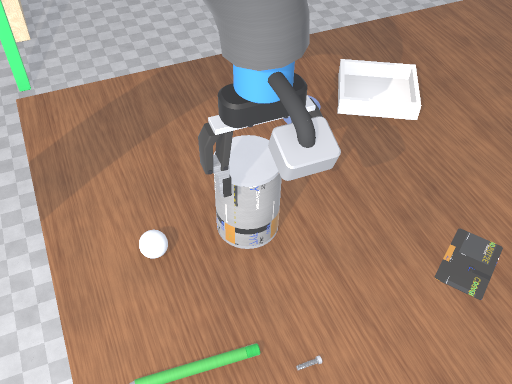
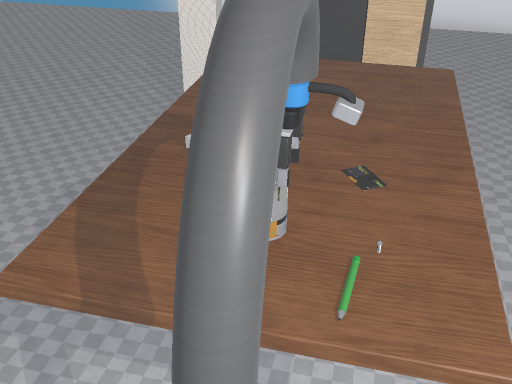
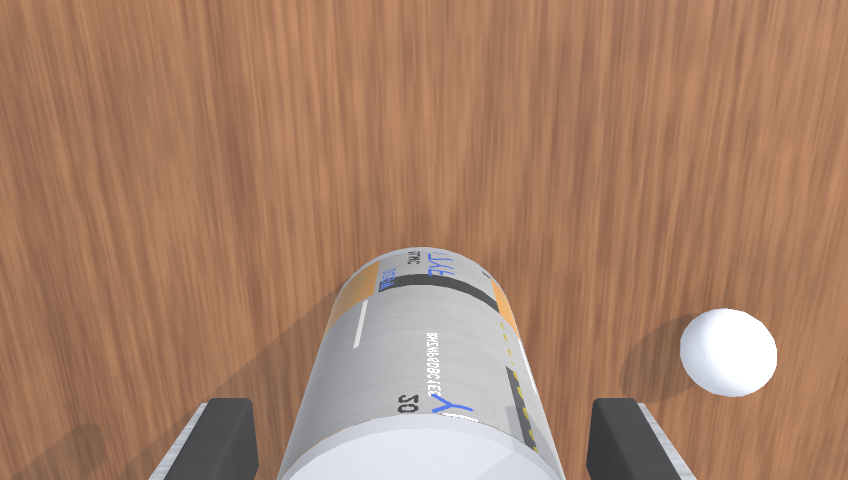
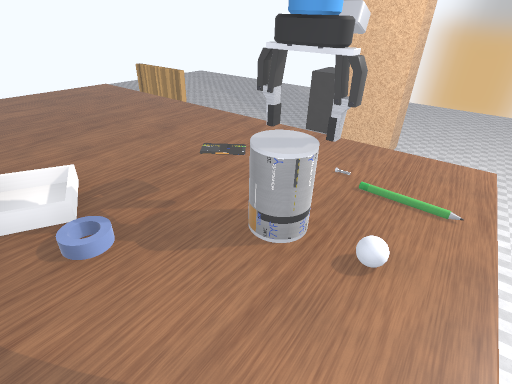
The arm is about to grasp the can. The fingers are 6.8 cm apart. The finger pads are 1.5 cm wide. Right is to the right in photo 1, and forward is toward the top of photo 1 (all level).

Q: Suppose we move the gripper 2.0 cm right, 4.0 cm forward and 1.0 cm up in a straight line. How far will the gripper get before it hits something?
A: All the way
